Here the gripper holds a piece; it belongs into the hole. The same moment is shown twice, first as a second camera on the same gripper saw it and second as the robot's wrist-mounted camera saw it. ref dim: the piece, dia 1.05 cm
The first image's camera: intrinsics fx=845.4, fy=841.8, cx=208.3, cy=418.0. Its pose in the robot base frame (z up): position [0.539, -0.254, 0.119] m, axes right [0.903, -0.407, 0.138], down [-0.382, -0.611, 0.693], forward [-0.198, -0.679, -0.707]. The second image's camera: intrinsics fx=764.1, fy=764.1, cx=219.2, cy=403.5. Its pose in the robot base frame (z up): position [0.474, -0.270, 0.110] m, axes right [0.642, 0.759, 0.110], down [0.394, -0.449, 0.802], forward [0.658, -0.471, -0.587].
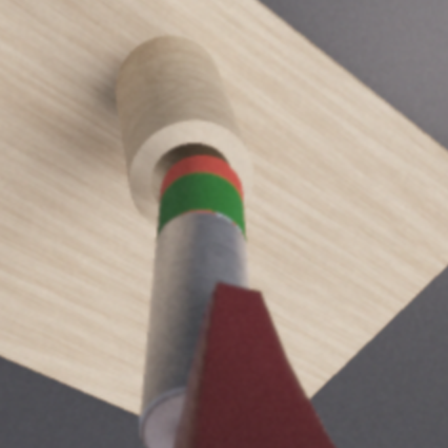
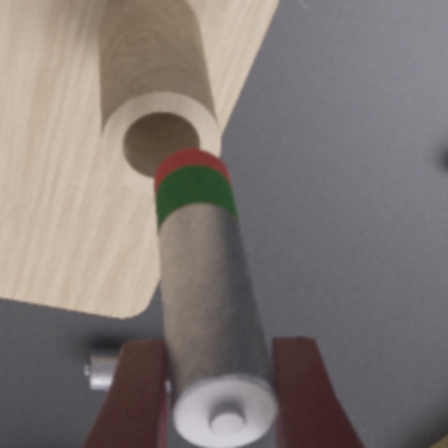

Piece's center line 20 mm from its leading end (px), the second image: (204, 269)
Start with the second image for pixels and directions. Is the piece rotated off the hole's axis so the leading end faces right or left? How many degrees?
0°
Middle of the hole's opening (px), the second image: (161, 146)
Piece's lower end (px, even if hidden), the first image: (201, 193)
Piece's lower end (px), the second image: (191, 183)
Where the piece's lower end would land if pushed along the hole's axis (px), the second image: (185, 139)
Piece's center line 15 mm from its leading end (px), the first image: (200, 257)
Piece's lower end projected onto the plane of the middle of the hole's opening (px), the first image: (192, 156)
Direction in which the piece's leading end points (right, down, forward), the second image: [-0.10, -0.71, 0.70]
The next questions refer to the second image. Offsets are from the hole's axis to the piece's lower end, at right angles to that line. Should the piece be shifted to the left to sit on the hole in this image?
Yes
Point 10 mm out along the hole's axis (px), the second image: (166, 191)
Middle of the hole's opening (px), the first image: (191, 181)
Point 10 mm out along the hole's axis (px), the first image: (201, 219)
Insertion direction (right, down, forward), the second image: [-0.11, -0.80, 0.59]
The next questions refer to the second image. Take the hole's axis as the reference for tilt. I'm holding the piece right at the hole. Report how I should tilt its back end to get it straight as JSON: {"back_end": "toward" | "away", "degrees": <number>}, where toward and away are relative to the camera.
{"back_end": "away", "degrees": 8}
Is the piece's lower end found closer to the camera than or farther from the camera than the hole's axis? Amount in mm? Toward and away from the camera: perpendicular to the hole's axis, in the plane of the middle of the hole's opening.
0.7 mm closer
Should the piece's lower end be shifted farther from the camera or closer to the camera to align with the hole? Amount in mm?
0.7 mm farther
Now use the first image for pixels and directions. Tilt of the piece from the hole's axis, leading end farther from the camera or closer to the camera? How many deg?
3° farther
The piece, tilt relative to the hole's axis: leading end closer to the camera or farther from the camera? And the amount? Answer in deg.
3° farther
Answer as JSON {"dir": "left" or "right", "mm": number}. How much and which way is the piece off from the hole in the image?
{"dir": "right", "mm": 0.9}
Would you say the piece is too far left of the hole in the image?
No
